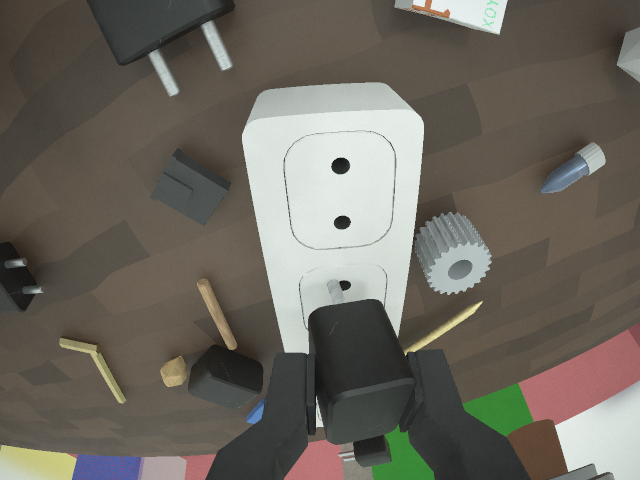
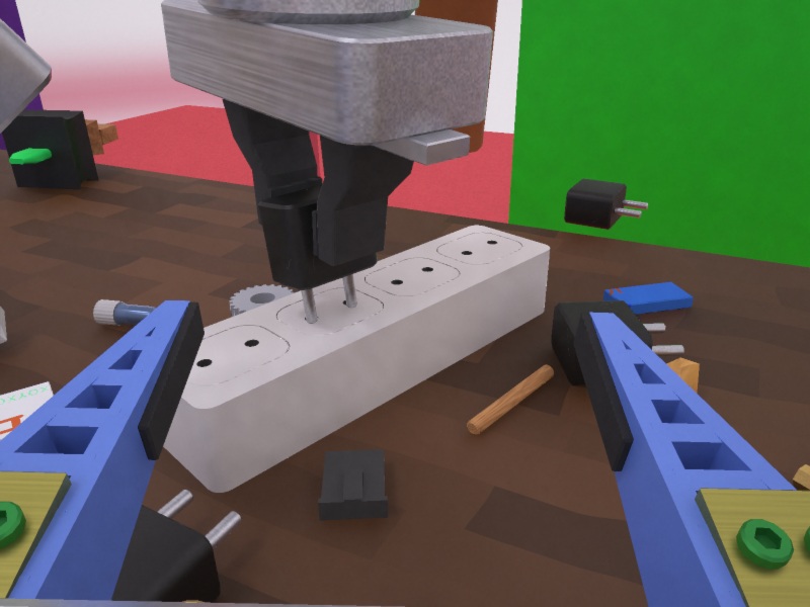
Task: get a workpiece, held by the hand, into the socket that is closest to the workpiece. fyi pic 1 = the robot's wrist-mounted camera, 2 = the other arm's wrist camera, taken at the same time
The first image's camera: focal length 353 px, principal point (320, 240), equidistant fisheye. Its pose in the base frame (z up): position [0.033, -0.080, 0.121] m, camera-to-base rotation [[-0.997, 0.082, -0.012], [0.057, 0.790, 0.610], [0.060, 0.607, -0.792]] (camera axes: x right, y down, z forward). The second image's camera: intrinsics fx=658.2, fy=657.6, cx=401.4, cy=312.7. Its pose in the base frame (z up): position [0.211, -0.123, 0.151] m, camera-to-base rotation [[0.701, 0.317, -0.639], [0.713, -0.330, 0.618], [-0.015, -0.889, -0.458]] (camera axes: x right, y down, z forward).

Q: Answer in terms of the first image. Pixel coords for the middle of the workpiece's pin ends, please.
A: (332, 301)
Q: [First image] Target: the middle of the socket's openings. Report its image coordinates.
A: (343, 303)
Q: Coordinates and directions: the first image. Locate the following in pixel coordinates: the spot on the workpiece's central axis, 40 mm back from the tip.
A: (362, 397)
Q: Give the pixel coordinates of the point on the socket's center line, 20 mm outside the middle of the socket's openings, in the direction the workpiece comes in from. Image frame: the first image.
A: (350, 347)
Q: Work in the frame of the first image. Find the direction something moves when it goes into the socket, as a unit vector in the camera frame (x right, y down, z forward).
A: [-0.06, -0.61, 0.79]
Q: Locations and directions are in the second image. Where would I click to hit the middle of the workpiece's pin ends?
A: (332, 313)
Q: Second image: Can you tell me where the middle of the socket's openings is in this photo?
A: (330, 310)
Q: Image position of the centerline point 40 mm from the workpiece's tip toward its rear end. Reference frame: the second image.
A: (316, 212)
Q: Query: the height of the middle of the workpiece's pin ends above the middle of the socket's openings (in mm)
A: 1 mm
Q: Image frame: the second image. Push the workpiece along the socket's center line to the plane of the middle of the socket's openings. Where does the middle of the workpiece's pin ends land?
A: (332, 315)
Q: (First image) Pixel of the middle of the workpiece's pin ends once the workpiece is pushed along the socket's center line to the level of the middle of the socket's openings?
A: (331, 300)
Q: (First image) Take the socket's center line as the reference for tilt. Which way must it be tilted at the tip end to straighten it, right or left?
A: right
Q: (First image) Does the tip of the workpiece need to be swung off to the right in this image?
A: Yes.
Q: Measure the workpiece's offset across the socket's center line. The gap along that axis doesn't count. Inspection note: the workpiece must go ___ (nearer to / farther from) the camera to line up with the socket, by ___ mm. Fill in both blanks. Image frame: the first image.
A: Farther from, 3 mm
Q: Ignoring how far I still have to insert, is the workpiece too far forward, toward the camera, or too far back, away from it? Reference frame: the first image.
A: It's too far forward.
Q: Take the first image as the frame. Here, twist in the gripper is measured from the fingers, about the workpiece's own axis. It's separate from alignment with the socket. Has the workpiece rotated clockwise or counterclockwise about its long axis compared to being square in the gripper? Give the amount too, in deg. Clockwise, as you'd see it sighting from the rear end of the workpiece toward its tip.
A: 0°
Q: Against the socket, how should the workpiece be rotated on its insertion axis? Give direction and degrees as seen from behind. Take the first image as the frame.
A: Anticlockwise 3°
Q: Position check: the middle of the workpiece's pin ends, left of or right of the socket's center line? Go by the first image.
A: Left
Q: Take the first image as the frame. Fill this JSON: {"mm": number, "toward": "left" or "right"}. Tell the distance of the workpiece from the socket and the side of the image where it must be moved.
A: {"mm": 4, "toward": "right"}
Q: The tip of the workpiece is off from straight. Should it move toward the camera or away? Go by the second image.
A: away
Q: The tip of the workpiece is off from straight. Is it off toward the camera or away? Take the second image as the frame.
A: toward
